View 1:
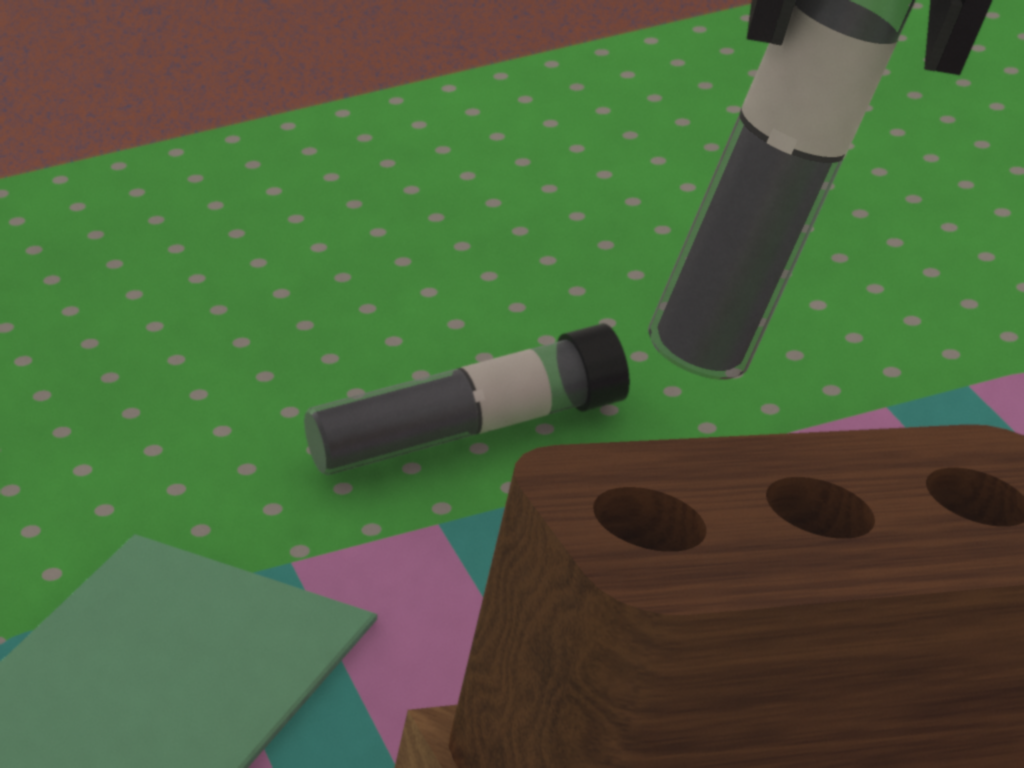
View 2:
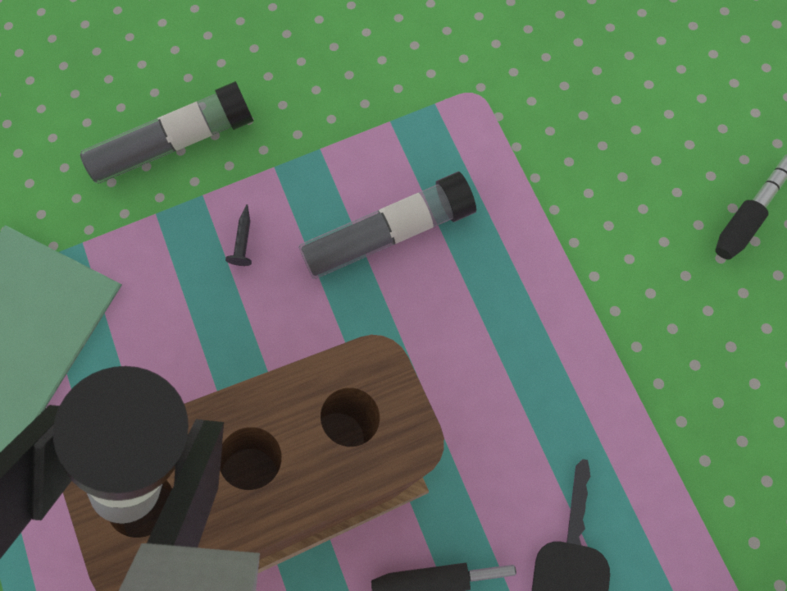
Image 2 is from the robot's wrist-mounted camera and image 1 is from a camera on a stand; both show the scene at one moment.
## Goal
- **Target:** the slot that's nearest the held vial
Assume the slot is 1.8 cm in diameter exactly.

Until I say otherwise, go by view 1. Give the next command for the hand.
Swing the held vial's tail end 7.6° to the left, pivoting on its tip. Then push it straight in.
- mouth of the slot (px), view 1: [649, 518]
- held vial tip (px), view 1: [696, 352]
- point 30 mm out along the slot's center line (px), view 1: [696, 350]
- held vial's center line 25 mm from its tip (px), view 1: [759, 208]
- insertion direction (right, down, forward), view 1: [-0.20, 0.86, 0.46]
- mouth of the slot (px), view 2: [140, 503]
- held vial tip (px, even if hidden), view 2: [125, 488]
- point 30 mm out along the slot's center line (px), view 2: [125, 487]
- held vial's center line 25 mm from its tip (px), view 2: [124, 474]
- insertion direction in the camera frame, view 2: [-0.18, 0.37, 0.91]
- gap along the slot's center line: 29.8 mm
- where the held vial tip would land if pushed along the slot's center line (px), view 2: [140, 504]
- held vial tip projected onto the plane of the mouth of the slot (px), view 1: [649, 519]
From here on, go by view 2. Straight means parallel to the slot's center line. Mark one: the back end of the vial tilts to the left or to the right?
right
